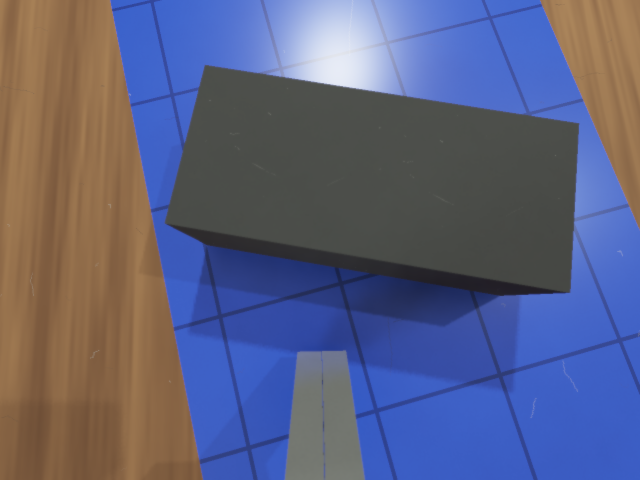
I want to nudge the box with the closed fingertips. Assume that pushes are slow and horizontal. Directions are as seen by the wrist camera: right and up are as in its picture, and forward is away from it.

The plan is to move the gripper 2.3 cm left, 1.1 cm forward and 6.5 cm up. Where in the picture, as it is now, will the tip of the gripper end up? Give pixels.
(266, 198)

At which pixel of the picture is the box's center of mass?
(368, 192)

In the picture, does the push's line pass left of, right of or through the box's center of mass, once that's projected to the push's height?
Left of it

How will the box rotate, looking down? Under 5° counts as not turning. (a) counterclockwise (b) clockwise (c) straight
b
